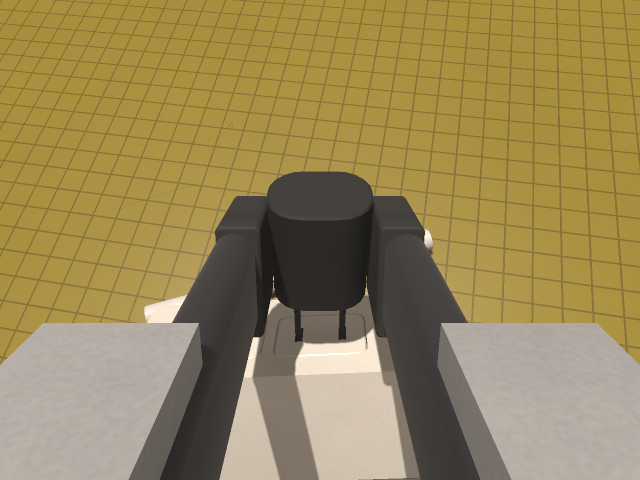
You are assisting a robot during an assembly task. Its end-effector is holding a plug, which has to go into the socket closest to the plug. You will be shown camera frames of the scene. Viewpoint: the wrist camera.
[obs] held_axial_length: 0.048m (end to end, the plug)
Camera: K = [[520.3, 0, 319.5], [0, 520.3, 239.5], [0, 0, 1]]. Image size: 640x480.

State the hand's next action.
Tilt the plug's tail end 3° left and 18° farther from the camera, pivoting on its tip. Then guide it straight in.
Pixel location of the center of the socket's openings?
(320, 333)
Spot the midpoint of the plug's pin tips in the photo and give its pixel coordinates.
(320, 326)
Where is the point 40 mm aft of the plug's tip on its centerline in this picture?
(320, 220)
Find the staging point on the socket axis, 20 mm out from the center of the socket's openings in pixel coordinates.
(315, 273)
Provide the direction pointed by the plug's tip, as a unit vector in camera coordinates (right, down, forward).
[0.00, 0.75, 0.66]
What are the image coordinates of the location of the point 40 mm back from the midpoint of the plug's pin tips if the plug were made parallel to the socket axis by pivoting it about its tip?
(309, 196)
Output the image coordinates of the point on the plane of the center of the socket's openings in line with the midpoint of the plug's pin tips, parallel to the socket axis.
(320, 334)
